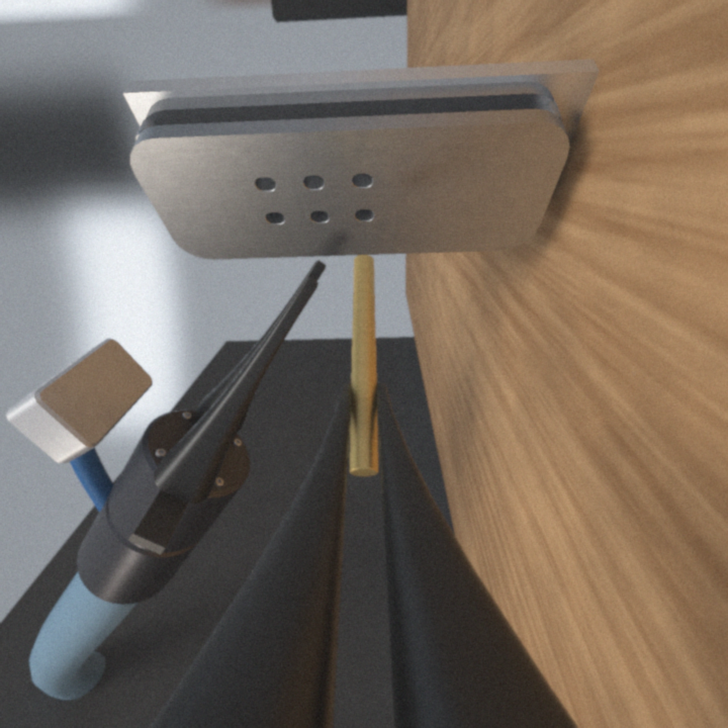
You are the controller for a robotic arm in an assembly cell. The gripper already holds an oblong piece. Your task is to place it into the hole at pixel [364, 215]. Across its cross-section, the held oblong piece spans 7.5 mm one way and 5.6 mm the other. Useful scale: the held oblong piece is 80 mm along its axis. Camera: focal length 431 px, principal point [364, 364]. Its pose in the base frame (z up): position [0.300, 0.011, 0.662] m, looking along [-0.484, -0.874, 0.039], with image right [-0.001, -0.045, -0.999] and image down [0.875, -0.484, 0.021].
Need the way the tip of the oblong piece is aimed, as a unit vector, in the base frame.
[-1.00, -0.09, 0.00]
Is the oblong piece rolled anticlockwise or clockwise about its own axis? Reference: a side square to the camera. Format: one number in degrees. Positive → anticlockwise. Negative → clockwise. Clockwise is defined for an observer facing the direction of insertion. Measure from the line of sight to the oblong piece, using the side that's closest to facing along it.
0
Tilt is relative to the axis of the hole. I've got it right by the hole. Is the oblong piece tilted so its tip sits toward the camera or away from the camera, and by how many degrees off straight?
Tip away from the camera, 5°
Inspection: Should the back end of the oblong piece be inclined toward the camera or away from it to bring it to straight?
The back end should be inclined 5° away from the camera.
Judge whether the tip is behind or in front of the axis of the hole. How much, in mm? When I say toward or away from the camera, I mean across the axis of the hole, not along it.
6 mm in front
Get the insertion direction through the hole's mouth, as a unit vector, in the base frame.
[-1.00, 0.00, 0.00]
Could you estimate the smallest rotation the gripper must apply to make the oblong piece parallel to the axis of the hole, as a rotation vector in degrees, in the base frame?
[0, 0, -5]
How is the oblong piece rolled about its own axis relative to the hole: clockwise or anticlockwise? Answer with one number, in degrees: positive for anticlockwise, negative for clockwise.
-3
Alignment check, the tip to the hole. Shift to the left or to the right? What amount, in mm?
0 mm
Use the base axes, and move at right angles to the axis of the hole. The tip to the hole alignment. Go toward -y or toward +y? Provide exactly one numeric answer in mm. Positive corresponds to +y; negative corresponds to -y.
-6
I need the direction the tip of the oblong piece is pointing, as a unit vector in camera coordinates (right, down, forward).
[0.00, -0.83, 0.56]
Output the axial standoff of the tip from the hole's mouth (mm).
30
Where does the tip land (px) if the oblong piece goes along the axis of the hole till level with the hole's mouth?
[364, 203]
